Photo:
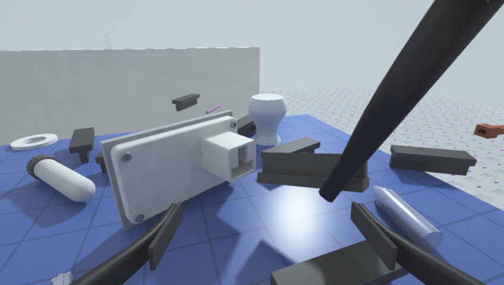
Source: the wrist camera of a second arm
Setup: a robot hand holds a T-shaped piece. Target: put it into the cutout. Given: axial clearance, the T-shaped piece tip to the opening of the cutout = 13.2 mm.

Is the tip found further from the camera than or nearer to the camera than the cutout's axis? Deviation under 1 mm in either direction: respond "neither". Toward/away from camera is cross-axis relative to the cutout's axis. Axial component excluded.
further
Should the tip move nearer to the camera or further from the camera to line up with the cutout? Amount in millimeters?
8.2 mm nearer
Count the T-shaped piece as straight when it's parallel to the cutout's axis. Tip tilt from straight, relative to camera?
4° toward the camera.
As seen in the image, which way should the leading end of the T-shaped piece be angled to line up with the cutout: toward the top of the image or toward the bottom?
top
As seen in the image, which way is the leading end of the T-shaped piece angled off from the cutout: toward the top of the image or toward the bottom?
bottom
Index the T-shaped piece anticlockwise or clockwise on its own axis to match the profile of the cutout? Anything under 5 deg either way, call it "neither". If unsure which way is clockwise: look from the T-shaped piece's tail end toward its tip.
anticlockwise
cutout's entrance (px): [243, 161]
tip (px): [264, 166]
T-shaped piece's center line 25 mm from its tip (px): [297, 168]
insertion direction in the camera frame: [-0.72, -0.26, 0.65]
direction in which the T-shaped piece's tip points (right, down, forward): [-0.84, 0.00, 0.54]
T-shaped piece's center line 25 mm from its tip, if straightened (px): [293, 178]
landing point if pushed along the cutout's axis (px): [251, 161]
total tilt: 18 deg
